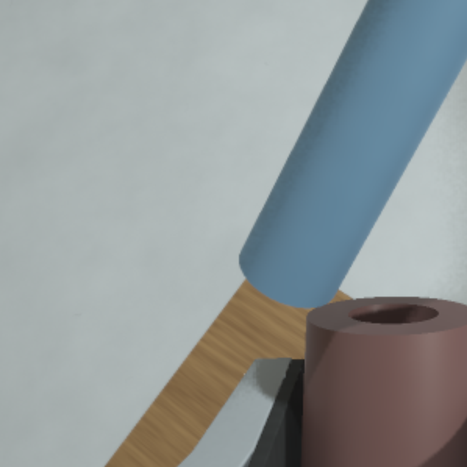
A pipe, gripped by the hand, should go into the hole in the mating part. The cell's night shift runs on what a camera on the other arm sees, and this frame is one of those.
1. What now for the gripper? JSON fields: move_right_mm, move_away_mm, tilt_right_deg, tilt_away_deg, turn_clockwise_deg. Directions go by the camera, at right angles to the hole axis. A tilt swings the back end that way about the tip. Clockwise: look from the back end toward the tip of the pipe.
{"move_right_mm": 13.8, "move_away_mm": 13.0, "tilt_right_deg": -24, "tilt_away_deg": 25, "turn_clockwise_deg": 0}
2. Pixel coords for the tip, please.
[289, 271]
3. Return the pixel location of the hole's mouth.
[393, 313]
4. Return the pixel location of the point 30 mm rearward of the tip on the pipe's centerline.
[403, 57]
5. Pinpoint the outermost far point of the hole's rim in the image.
[390, 303]
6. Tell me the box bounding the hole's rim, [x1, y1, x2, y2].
[348, 303, 438, 324]
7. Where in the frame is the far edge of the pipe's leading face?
[302, 247]
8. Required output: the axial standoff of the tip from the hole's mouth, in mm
8 mm
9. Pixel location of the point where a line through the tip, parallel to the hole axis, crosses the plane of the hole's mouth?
[286, 340]
